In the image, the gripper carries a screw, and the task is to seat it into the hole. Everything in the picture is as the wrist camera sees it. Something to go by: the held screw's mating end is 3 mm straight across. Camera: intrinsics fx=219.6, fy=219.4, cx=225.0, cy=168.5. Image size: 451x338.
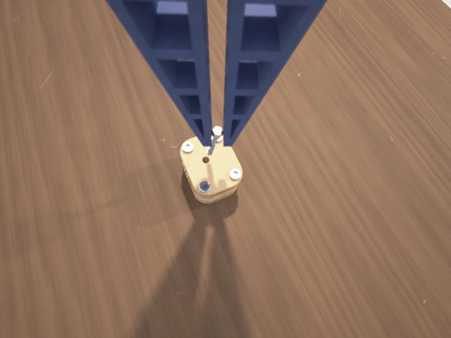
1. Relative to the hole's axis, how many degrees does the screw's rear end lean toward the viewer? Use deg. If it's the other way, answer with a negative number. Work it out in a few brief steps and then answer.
Lower end at [209, 153]
20 mm back along its center line: [216, 135]
If it were straight, that would be at [210, 134]
The difference has a component of 0.1 px toward the viewer
At about 1.93 px/mm, that's 0.1 / 1.93 = 0.1 mm
Its rear end leans asin(0.1 / 20) = 0° that way
Answer: 0
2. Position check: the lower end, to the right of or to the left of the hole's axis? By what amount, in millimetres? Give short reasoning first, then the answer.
Lower end at [209, 153], hole at [205, 159]
Gap along the axis ≈ 6.8 mm
Pushed straight in, it lands at [209, 158]
Its miss has a component of 3.2 px to the right
Scale that way ≈ 1.78 px/mm
Offset = 3.2 / 1.78 = 1.8 mm
Answer: 1.8 mm right
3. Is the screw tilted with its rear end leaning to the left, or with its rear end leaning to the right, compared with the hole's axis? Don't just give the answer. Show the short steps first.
Lower end at [209, 153]
20 mm back along its center line: [216, 135]
If it were straight, that would be at [210, 134]
The difference has a component of 5.7 px to the right
At about 2.21 px/mm, that's 5.7 / 2.21 = 2.6 mm
Its rear end leans asin(2.6 / 20) = 7° that way, so its lower end points to the left
Answer: Right
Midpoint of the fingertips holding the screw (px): [217, 135]
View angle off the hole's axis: 24°
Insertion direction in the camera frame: [-0.10, 0.36, 0.93]
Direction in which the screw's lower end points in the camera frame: [-0.22, 0.35, 0.91]
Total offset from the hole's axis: 2.0 mm
